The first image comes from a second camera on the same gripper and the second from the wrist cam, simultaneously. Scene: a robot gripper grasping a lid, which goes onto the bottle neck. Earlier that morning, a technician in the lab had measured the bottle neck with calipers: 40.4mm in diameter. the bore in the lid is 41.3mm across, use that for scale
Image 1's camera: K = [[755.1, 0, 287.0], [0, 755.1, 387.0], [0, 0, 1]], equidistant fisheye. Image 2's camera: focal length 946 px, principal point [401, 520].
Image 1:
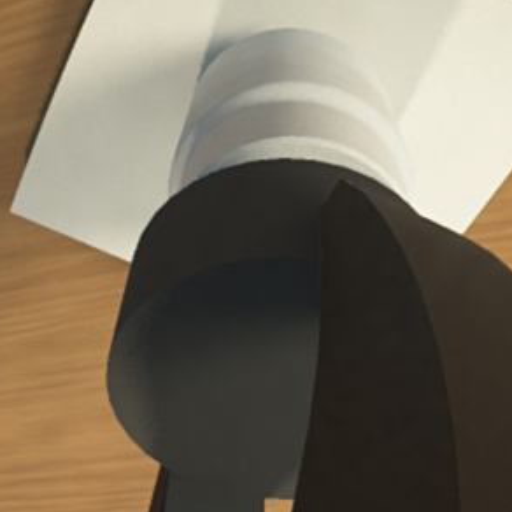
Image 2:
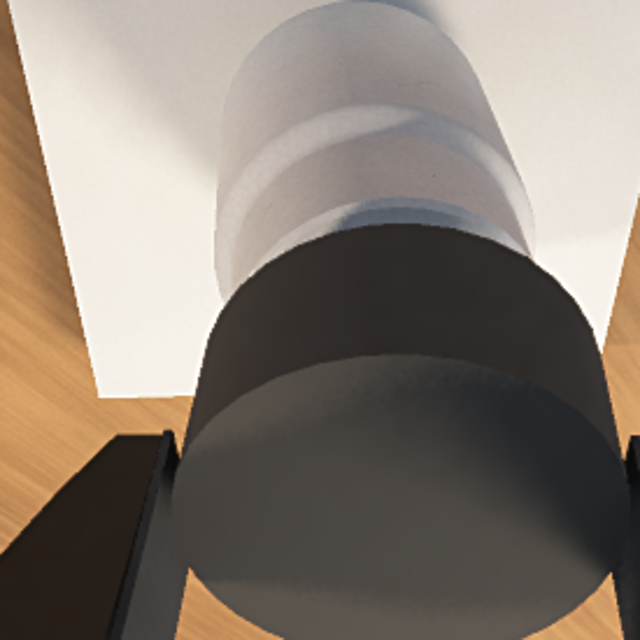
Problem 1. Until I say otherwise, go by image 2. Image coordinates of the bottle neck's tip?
[392, 351]
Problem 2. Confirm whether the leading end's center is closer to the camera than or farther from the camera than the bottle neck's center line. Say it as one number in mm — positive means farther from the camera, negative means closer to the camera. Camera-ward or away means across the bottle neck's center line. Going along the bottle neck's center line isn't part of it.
-1.2
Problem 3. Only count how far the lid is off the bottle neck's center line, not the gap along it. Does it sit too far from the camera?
No.
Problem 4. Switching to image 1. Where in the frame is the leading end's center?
[287, 292]
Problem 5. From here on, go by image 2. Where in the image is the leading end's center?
[402, 400]
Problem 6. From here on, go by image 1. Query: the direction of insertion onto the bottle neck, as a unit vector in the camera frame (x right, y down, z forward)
[-0.01, -0.66, 0.75]
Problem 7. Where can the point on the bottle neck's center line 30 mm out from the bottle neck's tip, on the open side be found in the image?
[297, 377]
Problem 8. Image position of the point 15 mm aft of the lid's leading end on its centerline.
[286, 366]
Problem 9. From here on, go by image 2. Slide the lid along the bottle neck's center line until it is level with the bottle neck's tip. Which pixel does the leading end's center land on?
[392, 343]
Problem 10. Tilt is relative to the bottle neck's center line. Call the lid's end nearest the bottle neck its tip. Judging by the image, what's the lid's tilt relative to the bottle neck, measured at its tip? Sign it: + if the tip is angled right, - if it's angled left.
7.0°
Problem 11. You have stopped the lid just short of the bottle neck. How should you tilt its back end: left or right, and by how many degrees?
Right, 7.0°
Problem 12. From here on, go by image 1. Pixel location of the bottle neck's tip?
[293, 255]
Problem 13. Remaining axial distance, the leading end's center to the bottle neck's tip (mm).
11.4 mm
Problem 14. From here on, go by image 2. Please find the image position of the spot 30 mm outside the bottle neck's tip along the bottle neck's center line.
[422, 521]
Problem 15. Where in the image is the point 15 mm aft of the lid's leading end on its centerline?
[401, 493]
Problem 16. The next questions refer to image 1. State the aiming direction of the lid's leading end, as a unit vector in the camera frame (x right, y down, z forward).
[0.01, -0.74, 0.67]
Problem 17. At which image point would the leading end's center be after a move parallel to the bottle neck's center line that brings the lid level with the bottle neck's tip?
[286, 252]
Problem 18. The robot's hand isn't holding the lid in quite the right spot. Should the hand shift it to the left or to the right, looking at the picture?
It should shift it to the right.
